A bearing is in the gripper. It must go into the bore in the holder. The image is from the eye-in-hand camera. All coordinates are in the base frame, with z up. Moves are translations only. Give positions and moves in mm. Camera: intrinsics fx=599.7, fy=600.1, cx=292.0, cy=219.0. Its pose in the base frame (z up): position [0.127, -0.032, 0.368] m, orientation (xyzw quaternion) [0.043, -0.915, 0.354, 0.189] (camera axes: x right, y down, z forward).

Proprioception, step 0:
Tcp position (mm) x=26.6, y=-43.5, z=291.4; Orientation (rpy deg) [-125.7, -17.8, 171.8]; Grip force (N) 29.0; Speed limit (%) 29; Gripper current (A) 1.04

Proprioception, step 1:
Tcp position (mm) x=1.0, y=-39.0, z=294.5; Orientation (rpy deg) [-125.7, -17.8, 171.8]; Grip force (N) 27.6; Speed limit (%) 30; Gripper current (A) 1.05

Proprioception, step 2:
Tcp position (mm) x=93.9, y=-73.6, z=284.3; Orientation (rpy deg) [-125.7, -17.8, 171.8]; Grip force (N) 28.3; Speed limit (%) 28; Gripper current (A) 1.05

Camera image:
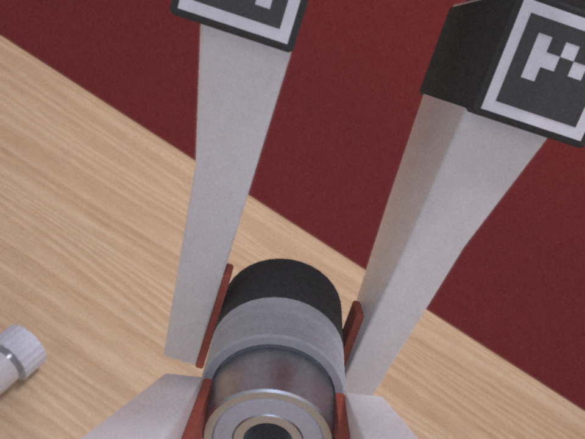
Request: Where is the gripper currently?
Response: x=93.9, y=-73.6, z=284.3
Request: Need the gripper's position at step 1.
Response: x=1.0, y=-39.0, z=294.5
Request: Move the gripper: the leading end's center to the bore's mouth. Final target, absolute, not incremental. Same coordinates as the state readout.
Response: x=94.0, y=-73.8, z=284.4
